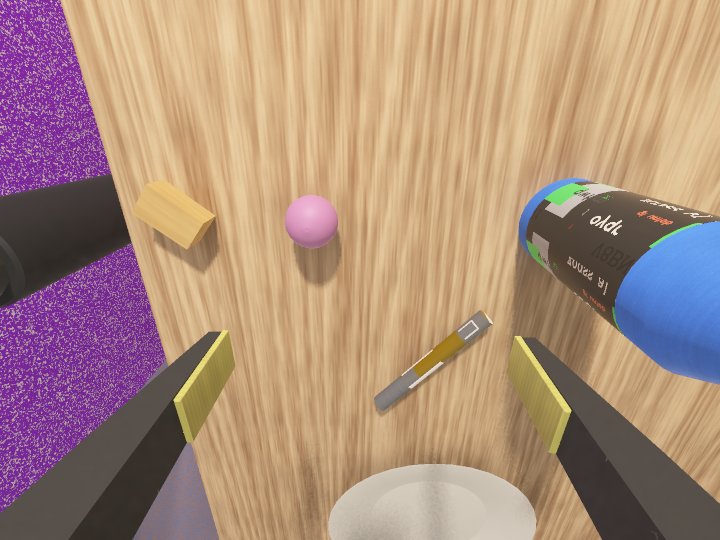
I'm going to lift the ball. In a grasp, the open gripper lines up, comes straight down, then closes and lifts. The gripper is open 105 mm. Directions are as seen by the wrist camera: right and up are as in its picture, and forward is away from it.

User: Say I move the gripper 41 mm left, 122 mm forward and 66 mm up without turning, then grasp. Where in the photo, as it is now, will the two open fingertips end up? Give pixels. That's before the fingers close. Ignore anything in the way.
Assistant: (241, 222) and (380, 223)

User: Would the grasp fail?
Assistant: No
